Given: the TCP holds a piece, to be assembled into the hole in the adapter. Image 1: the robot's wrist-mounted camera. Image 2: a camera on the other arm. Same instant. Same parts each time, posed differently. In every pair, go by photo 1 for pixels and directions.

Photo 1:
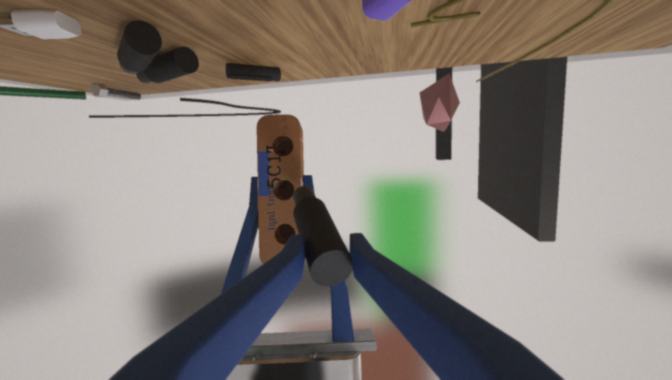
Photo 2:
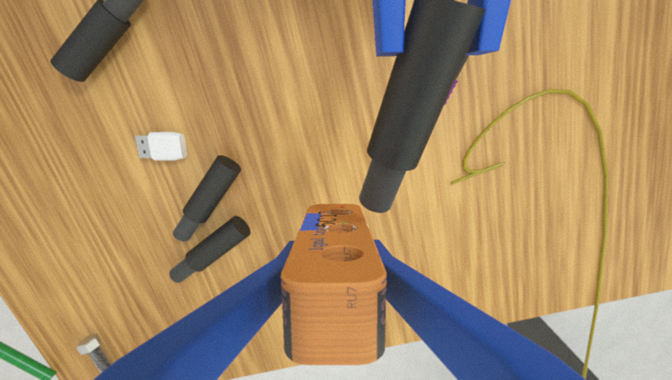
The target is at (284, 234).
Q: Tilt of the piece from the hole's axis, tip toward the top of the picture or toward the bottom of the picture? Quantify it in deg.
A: 25.5° up
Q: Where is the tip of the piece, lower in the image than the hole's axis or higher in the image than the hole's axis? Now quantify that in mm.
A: 23.2 mm higher
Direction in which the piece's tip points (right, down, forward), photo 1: [-0.26, -0.42, 0.87]

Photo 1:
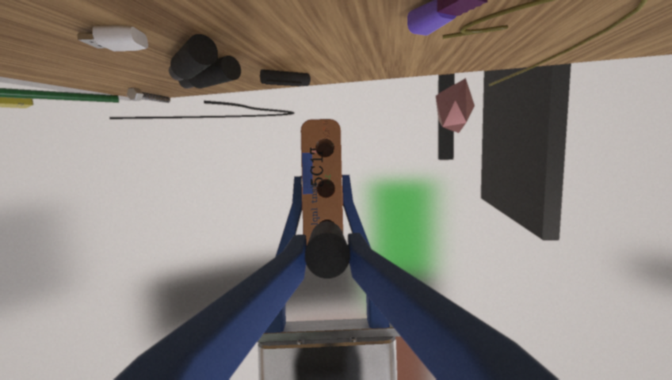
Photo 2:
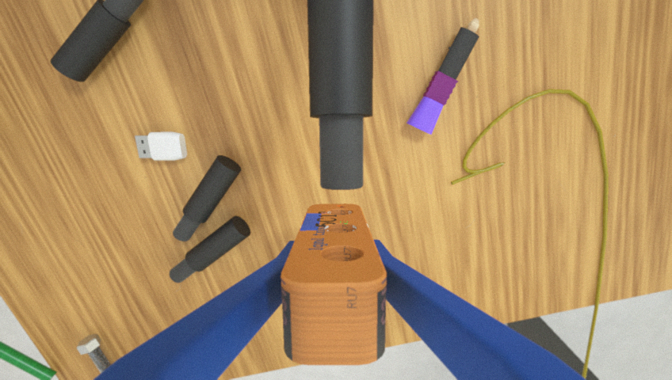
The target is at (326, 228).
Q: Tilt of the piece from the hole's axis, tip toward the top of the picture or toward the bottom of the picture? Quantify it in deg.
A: 0.0°
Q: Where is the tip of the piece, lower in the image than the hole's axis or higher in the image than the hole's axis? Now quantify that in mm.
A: 0.0 mm
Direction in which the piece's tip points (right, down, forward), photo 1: [-0.02, 0.01, 1.00]
